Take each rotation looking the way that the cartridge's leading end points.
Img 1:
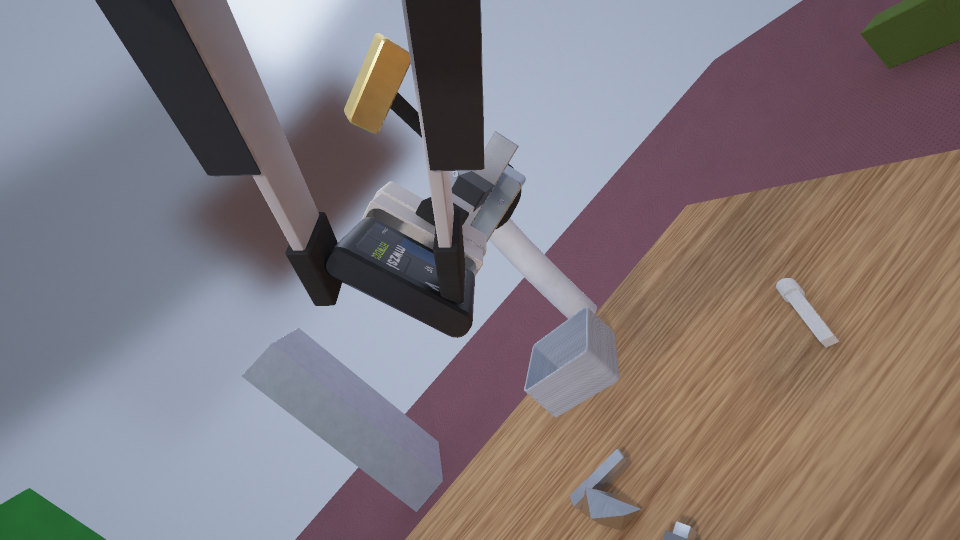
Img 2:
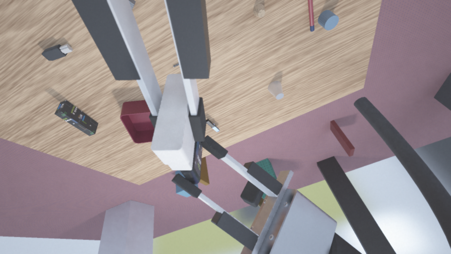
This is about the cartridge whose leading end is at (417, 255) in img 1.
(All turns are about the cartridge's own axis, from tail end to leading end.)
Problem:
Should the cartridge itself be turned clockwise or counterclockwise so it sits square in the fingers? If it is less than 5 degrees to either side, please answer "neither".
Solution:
Counterclockwise
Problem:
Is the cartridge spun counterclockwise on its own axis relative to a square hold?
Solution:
No
